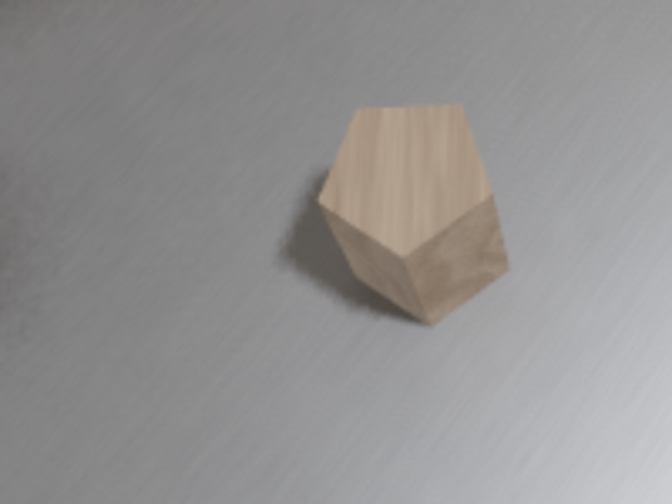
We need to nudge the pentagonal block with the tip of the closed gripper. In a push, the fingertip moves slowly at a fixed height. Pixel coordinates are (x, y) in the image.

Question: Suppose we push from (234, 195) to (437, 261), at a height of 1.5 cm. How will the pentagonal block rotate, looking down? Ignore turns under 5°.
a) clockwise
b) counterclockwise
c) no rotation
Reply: b
